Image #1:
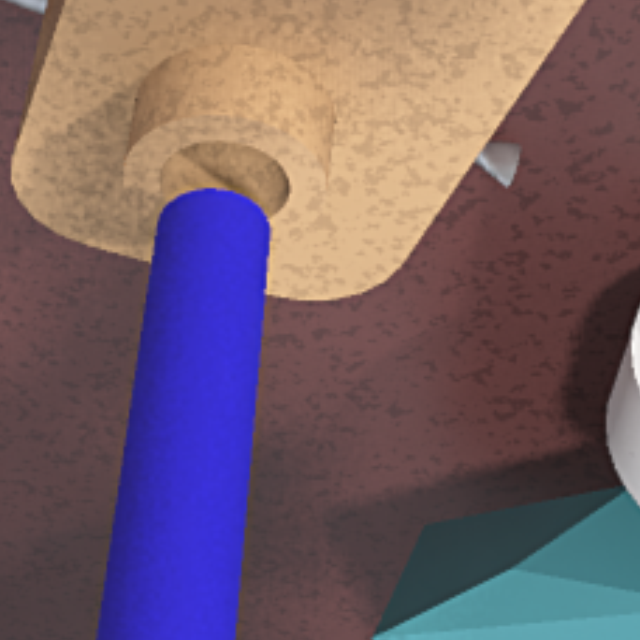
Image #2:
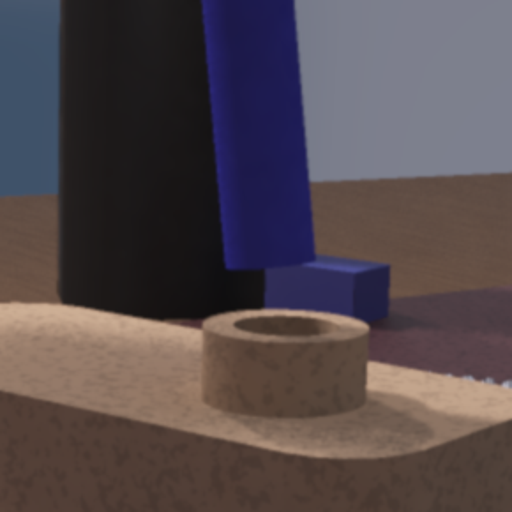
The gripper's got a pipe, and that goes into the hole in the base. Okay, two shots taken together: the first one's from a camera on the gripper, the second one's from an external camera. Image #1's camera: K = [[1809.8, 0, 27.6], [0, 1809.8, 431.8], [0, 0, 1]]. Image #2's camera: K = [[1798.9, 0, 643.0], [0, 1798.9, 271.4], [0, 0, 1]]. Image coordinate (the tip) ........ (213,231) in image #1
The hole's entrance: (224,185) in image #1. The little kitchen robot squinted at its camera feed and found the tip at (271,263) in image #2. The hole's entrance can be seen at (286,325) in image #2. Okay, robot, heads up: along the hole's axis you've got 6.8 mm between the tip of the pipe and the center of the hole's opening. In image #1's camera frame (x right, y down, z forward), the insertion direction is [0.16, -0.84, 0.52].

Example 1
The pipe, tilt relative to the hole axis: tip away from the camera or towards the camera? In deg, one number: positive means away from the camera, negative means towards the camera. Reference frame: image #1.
8
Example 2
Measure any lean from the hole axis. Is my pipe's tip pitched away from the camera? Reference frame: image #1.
Yes.
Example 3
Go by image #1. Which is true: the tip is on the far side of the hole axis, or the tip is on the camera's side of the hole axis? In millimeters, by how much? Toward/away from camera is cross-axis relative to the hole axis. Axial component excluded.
2 mm to the camera's side
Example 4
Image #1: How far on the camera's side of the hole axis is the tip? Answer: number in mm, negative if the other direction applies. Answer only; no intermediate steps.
2
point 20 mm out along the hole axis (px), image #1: (198,369)
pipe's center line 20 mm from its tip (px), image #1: (193,405)
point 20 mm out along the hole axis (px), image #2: (293,146)
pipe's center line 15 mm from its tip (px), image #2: (259,128)
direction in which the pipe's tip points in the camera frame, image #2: [0.06, 0.99, 0.11]
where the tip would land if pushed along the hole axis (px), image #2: (269,324)
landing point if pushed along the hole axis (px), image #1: (222,170)
